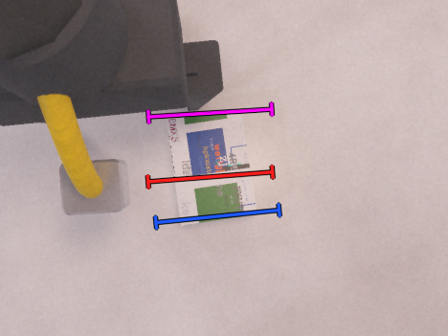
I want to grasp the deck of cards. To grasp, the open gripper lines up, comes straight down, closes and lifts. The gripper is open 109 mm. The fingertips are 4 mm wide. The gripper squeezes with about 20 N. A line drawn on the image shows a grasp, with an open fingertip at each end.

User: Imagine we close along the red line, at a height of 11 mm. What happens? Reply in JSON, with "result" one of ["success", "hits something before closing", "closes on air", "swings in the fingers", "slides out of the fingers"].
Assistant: {"result": "success"}
